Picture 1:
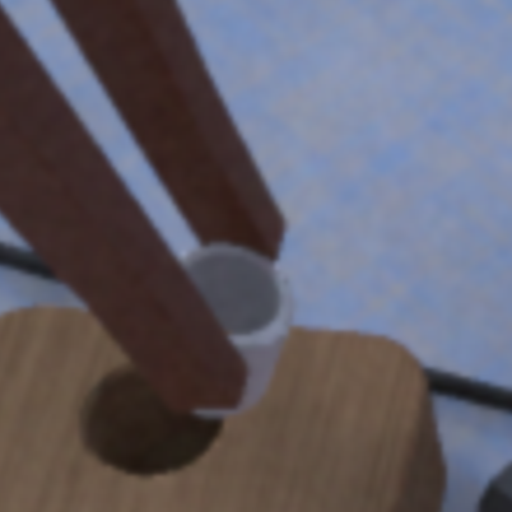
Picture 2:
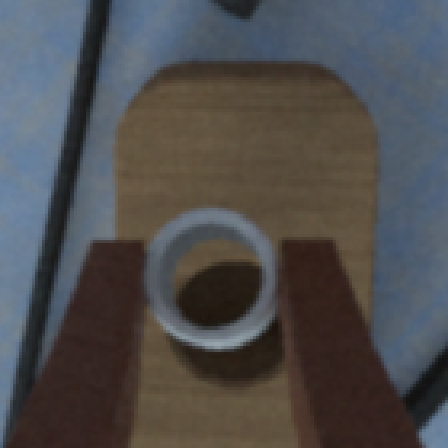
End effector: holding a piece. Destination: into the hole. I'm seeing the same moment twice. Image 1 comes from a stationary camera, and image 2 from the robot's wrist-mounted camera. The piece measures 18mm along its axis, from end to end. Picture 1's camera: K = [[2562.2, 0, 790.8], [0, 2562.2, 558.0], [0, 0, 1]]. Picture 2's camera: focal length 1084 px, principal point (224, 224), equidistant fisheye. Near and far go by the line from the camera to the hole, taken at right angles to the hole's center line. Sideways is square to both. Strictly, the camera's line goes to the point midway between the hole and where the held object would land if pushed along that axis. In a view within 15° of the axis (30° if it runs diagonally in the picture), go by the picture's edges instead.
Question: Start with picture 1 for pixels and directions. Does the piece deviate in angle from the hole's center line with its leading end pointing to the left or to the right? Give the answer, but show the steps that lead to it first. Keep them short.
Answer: Leading end at (207, 364)
10 mm back along its center line: (220, 325)
If it were straight, that would be at (193, 323)
The difference has a component of 24.4 px to the right
At about 6.86 px/mm, that's 24.4 / 6.86 = 3.6 mm
Its back end leans asin(3.6 / 10) = 21° that way, so its leading end points to the left
Answer: left
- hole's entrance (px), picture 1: (154, 415)
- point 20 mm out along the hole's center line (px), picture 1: (124, 336)
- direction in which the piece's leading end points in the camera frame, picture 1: [-0.37, 0.51, 0.78]
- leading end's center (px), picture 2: (219, 286)
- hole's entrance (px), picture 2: (235, 323)
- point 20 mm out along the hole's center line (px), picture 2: (235, 369)
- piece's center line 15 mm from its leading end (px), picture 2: (212, 278)
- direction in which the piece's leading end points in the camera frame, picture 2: [0.07, 0.14, 0.99]
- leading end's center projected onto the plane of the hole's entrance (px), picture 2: (220, 265)
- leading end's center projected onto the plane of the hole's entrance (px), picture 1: (222, 407)

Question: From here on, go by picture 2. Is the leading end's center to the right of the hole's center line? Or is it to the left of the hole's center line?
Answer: left
